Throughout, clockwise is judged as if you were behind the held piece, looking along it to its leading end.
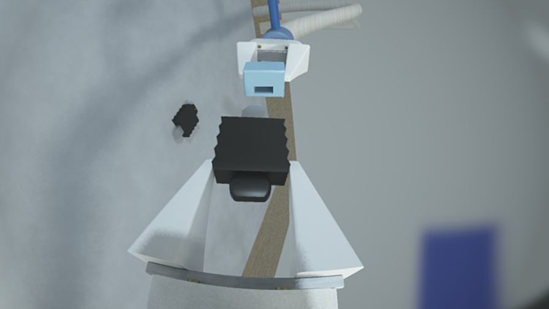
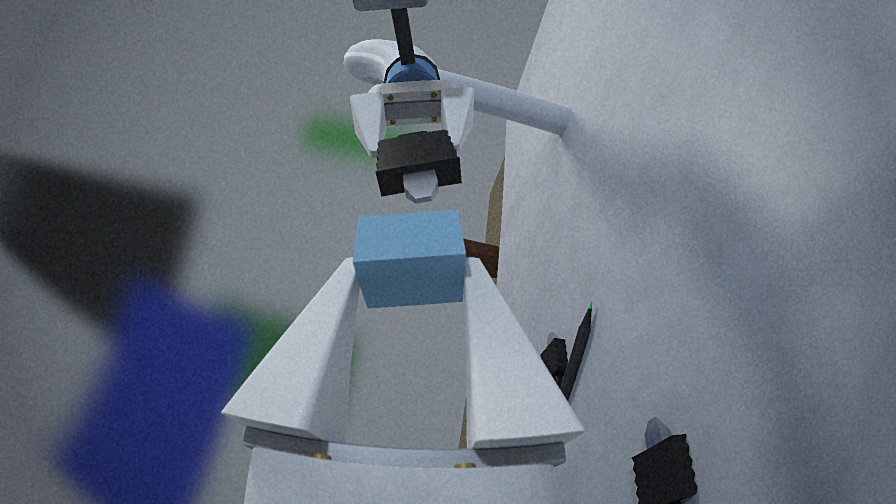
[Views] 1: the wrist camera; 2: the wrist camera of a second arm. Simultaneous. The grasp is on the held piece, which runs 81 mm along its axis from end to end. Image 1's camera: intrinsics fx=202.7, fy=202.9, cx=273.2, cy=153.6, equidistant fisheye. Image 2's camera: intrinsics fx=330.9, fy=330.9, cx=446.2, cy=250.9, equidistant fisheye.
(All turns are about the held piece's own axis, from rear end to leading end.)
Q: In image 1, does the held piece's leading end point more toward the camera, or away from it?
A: away

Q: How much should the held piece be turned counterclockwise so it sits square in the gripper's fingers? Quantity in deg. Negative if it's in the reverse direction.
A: 5
